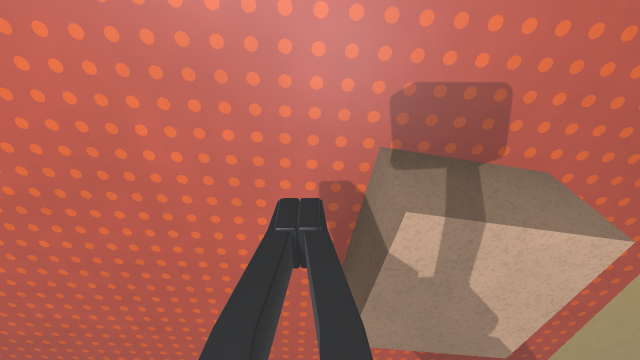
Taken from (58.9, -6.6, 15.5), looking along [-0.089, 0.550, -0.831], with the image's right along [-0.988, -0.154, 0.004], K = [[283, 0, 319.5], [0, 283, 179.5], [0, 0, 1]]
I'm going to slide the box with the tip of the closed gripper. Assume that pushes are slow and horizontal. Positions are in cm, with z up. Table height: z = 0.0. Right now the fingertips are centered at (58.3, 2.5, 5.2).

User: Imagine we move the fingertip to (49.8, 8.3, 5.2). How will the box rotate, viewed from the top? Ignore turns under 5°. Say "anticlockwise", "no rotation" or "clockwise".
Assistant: anticlockwise

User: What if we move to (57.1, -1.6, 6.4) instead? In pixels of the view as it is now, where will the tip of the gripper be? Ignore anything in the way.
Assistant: (347, 158)

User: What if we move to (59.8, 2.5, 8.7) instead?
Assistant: (258, 275)

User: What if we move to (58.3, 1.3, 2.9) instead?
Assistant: (306, 171)

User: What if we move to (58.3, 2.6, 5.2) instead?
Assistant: (300, 220)

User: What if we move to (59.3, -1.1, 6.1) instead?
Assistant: (285, 159)

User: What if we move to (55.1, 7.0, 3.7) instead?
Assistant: (346, 262)
